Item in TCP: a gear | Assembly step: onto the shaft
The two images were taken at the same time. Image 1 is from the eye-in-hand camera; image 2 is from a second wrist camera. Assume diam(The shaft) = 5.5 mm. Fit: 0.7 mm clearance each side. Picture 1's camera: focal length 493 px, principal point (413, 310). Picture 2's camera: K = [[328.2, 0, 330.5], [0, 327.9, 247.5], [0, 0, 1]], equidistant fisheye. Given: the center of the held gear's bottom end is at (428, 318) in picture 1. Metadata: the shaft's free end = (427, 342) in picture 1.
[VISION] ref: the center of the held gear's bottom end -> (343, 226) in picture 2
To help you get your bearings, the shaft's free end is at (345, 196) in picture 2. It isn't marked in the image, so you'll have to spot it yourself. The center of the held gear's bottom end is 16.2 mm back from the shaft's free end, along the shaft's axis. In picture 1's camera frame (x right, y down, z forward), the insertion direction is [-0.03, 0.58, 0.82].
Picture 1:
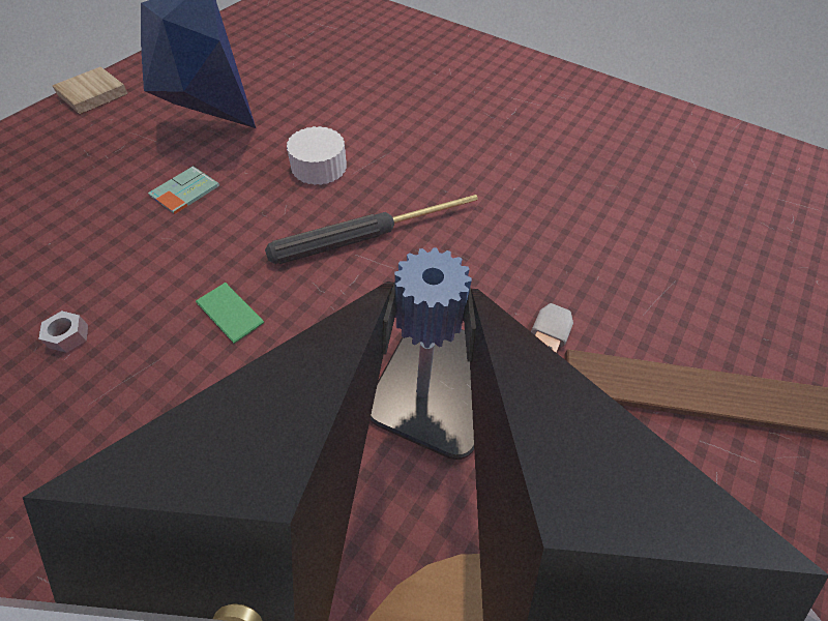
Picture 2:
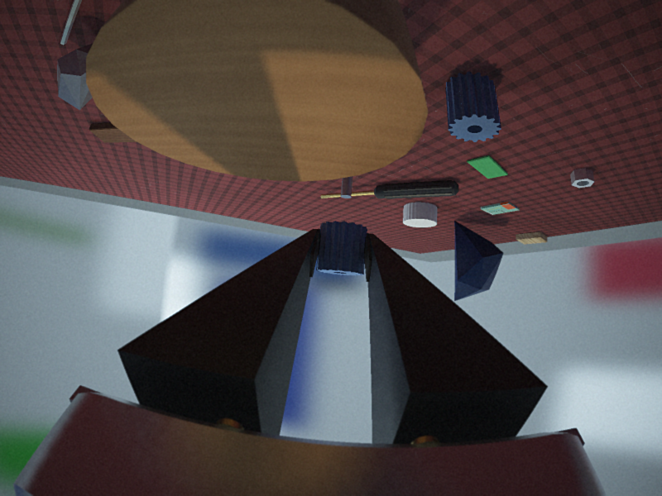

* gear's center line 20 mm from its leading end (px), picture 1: (432, 282)
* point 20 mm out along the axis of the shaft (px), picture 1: (430, 311)
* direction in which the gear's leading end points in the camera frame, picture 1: [-0.03, 0.58, 0.82]
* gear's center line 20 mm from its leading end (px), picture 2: (340, 266)
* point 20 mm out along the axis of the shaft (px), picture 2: (342, 234)
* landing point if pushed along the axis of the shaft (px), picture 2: (346, 196)
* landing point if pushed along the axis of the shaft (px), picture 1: (426, 343)
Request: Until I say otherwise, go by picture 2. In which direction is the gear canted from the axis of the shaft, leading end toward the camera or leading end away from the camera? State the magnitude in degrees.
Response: 0°
